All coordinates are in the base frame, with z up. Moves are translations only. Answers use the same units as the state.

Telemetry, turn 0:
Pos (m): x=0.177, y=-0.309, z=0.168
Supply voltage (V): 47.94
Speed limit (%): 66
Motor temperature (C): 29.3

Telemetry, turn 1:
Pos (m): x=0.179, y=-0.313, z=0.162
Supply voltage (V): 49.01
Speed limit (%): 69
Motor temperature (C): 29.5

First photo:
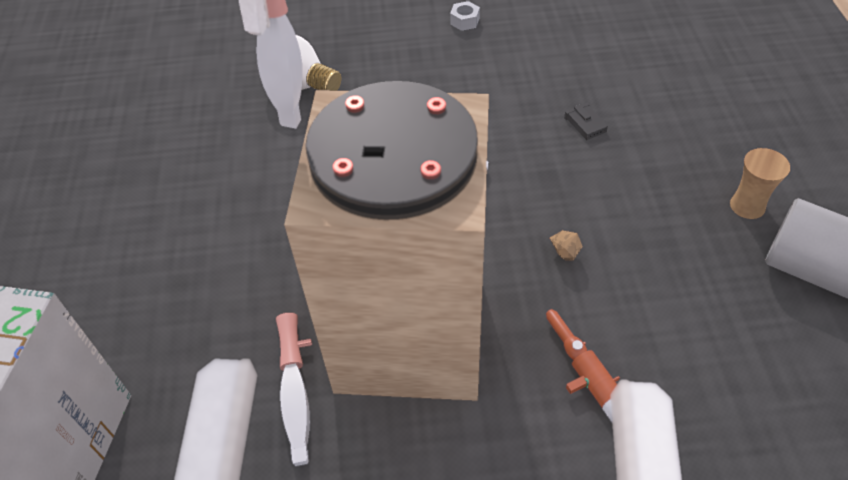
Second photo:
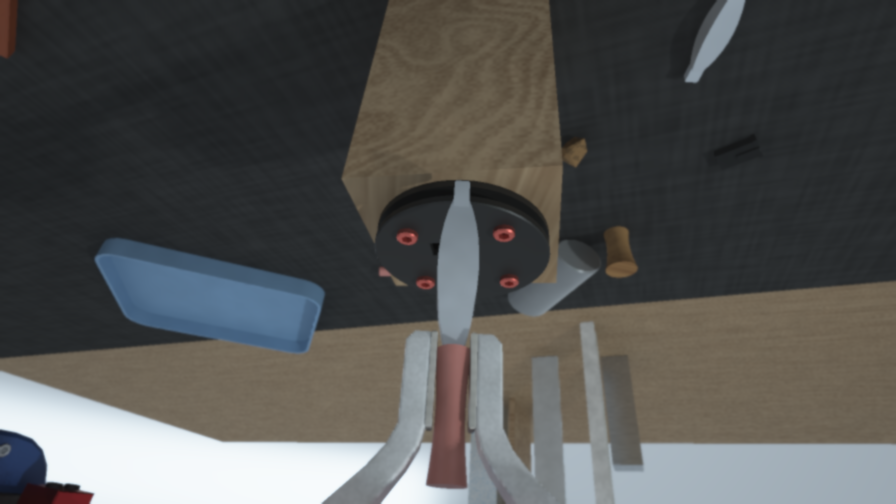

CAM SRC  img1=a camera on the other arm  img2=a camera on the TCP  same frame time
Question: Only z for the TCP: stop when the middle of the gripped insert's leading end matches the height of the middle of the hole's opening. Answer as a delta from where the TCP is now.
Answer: x=0.000, y=0.000, z=0.000
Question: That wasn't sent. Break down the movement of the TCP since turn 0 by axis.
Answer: x=0.002, y=-0.004, z=-0.006
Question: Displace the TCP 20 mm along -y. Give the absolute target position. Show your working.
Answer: Now at x=0.179, y=-0.313, z=0.162
Move by x=0.000, y=-0.020, z=0.000
x: 0.179 + 0.000 = 0.179
y: -0.313 - 0.020 = -0.333
z: 0.162 + 0.000 = 0.162
Answer: x=0.179, y=-0.333, z=0.162
